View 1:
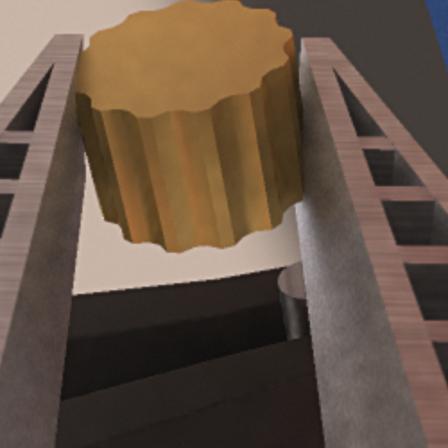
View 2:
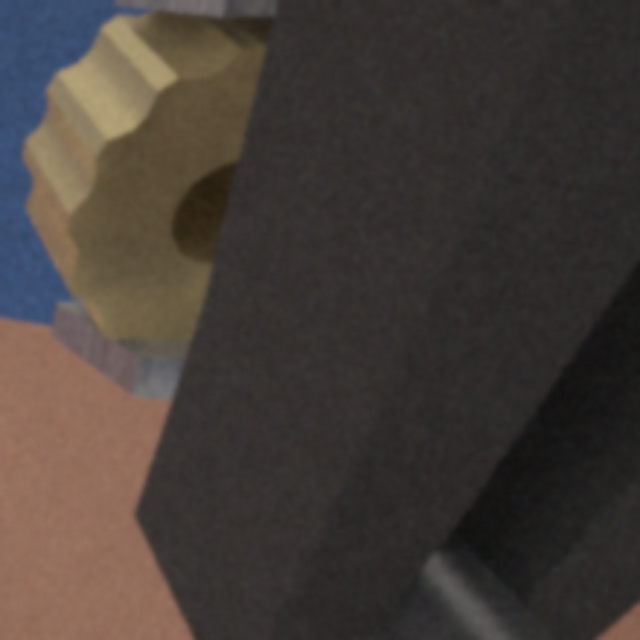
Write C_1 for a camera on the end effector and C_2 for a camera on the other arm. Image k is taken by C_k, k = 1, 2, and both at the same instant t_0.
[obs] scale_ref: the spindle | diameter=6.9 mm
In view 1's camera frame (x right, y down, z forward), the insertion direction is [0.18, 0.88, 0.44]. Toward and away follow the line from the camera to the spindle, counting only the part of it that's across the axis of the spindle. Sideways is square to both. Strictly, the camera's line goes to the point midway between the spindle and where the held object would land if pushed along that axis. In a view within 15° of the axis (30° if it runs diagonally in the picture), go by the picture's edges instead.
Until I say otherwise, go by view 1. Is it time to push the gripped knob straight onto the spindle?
Not yet. Swing the gripped knob's back end 4 deg away from the camera, pivoting on its leading end. Move the gripped knob 9 mm right and 1 mm toward the camera. Then guide it straight on.
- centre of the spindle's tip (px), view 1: [310, 278]
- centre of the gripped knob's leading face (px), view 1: [204, 184]
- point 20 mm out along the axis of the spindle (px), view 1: [284, 112]
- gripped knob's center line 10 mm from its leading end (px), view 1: [188, 101]
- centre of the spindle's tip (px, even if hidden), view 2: [264, 417]
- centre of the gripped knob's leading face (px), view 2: [226, 213]
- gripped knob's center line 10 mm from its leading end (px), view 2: [184, 164]
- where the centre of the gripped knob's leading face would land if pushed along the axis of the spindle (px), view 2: [306, 290]
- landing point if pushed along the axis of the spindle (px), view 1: [224, 285]
